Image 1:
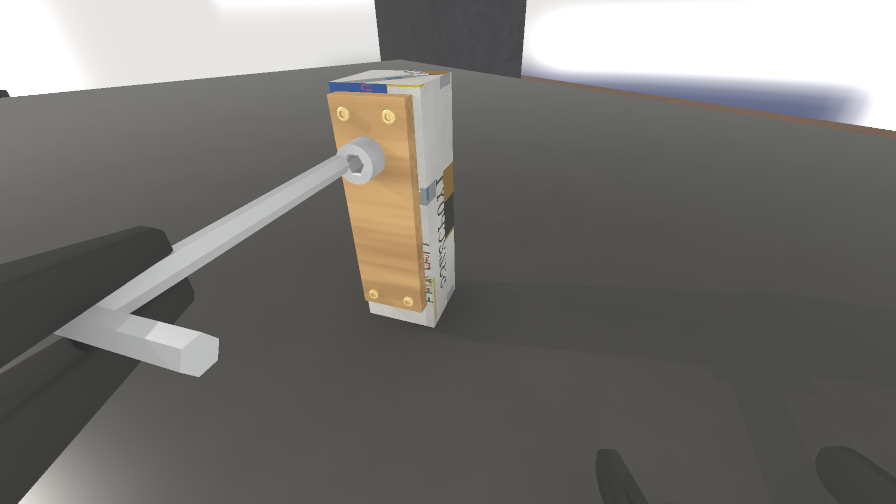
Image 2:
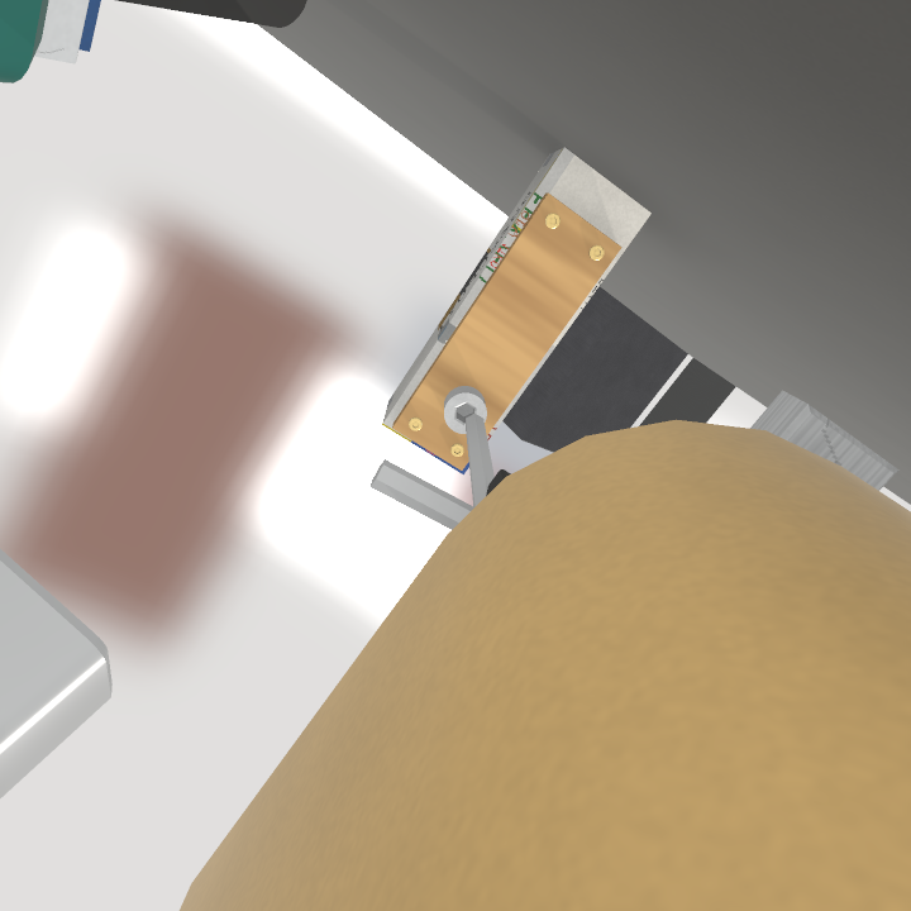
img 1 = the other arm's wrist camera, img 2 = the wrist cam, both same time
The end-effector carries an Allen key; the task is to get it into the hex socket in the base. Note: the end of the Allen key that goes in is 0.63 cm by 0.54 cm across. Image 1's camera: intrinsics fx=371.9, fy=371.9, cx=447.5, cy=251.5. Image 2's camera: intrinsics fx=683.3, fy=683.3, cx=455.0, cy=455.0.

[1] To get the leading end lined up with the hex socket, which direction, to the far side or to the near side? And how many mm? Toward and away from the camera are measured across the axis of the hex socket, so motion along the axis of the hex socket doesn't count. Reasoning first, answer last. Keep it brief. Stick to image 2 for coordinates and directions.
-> Image 2: leading end at (474, 422), hex socket at (465, 413)
Image 1: leading end at (341, 163), hex socket at (354, 164)
Let g be the gap along the axis, d the offset away from image 2's camera, and s the offset to the right in image 2
s ≈ 2.4 mm
In image 2 it looks 3.0 mm out along the axis: 0.29 g + 0.96 d - 0.02 s = 3.0
In image 1 it looks 3.1 mm out along the axis: 0.62 g + 0.13 d + 0.77 s = 3.1
Solving: g = 1.4 mm, d = 2.7 mm
=> Near side, 2.7 mm
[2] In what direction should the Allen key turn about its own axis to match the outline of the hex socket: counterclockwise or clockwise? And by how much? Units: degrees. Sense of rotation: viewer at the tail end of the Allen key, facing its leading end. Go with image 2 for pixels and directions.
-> Clockwise, 3°
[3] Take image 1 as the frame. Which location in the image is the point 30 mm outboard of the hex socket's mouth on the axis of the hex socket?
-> (291, 204)
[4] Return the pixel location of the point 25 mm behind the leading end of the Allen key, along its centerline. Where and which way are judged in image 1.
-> (288, 195)
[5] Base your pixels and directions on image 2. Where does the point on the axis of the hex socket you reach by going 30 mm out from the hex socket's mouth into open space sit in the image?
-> (468, 446)
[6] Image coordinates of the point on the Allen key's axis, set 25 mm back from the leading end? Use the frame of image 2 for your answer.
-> (478, 450)
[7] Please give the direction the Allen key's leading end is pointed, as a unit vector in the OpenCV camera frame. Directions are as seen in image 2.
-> [-0.02, -0.35, 0.94]
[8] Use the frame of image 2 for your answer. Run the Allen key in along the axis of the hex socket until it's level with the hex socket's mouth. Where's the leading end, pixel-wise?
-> (474, 421)
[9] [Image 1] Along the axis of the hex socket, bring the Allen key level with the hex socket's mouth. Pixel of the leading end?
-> (343, 162)
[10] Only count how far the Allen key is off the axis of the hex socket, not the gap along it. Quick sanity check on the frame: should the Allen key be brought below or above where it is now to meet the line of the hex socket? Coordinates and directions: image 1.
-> Below
